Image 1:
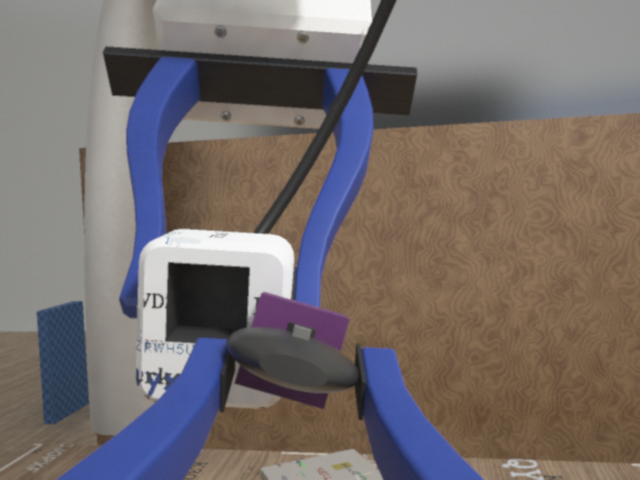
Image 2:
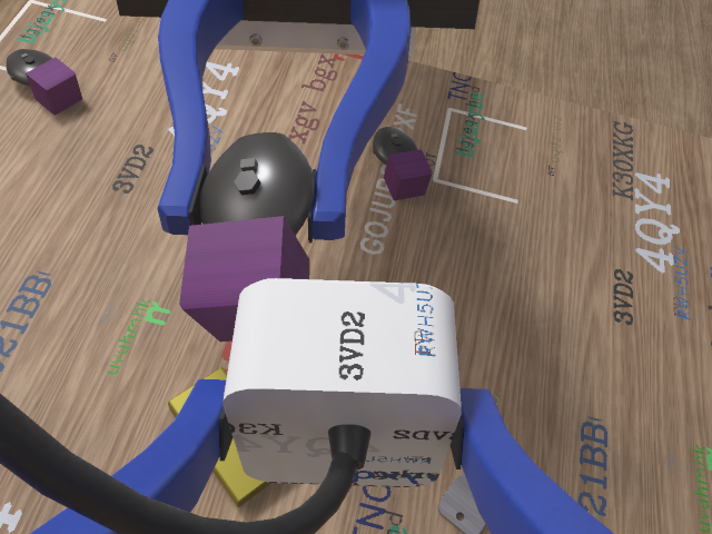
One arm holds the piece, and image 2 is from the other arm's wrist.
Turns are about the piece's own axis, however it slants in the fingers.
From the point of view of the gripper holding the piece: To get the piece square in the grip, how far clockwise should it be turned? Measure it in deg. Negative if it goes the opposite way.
-13
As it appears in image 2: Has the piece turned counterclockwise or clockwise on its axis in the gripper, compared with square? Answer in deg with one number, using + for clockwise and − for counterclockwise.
-13
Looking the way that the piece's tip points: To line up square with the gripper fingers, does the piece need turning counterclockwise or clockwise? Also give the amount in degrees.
Counterclockwise, 13 degrees
